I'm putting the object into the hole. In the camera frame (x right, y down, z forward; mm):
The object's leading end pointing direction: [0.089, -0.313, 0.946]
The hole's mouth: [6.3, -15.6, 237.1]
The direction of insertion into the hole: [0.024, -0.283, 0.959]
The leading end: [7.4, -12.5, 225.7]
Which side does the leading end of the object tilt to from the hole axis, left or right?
right
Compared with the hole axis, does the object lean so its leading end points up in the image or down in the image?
up
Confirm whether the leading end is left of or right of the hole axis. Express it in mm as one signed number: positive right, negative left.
1.4
